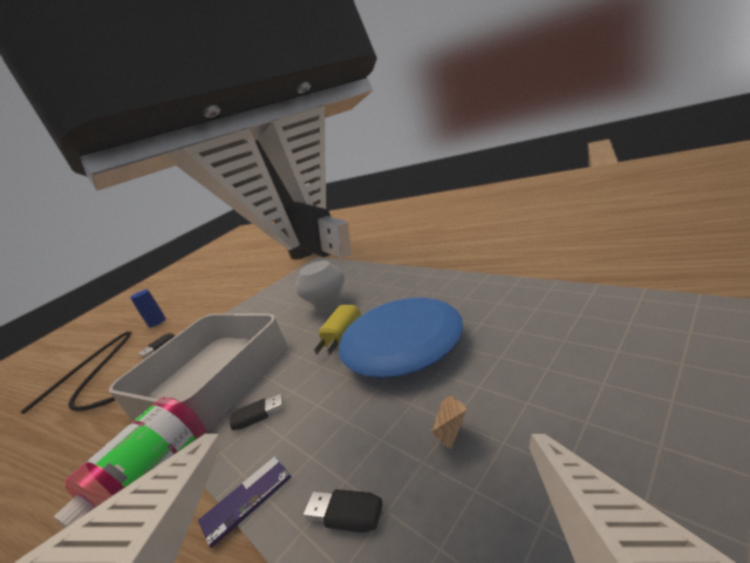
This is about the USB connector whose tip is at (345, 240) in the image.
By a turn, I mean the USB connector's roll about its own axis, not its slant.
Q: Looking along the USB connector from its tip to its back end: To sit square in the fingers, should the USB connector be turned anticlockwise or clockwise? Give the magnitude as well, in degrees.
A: anticlockwise, 10 deg
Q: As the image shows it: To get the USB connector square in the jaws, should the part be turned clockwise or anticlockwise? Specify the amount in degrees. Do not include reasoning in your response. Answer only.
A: anticlockwise, 10 deg
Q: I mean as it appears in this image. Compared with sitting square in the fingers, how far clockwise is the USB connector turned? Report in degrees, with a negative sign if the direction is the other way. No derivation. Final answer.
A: 10
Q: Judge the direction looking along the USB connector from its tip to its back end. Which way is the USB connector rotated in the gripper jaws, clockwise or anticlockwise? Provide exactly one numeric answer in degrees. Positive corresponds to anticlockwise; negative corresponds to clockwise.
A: -10
